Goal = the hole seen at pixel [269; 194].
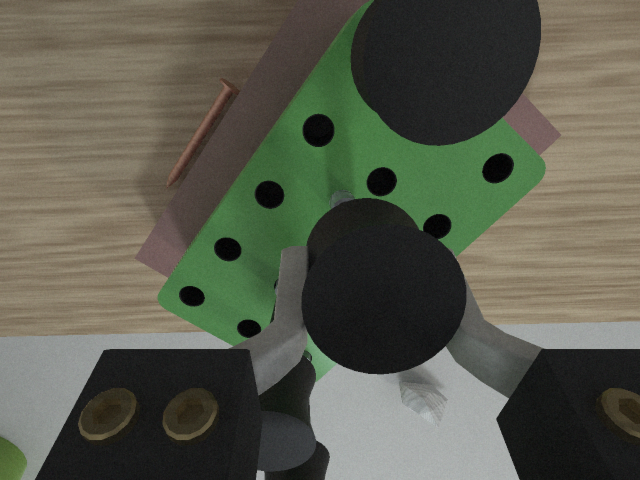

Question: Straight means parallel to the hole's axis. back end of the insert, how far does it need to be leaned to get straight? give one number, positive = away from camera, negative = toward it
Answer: +11°
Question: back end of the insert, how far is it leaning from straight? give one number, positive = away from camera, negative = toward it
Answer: -11°
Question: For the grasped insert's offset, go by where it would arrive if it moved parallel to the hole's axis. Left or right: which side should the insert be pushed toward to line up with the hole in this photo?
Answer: left
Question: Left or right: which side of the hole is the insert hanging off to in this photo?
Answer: right
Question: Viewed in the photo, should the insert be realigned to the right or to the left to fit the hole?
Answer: Left
